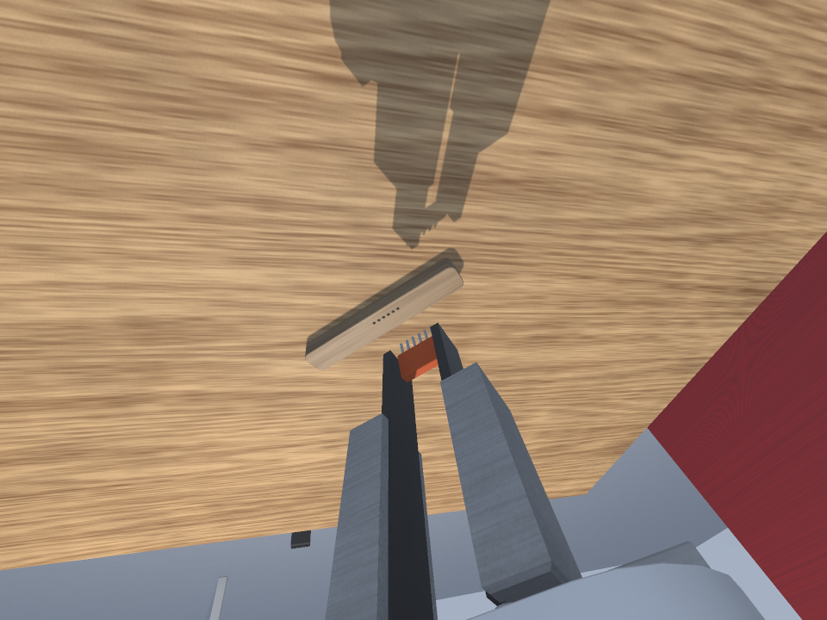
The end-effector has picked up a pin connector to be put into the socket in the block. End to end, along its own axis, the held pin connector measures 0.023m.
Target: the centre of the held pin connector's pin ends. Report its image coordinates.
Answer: (415, 335)
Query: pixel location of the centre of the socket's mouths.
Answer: (386, 315)
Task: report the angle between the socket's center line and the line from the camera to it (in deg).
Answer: 39
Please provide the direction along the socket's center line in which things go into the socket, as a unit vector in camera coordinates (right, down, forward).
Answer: [-0.17, -0.61, 0.78]
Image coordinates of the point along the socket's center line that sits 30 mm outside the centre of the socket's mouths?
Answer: (392, 350)
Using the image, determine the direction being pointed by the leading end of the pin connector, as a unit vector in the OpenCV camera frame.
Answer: [-0.17, -0.60, 0.78]
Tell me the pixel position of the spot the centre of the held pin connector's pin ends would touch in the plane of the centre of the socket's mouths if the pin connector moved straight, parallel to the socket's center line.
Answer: (404, 292)
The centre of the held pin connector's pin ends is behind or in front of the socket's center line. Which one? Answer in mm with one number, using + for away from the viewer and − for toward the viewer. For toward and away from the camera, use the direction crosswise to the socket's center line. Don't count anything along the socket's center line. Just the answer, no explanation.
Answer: -13.9
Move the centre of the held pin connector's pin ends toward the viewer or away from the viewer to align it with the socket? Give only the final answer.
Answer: away
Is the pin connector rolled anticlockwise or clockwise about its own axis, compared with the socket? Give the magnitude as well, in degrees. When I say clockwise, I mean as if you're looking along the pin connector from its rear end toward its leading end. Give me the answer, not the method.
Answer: 0°
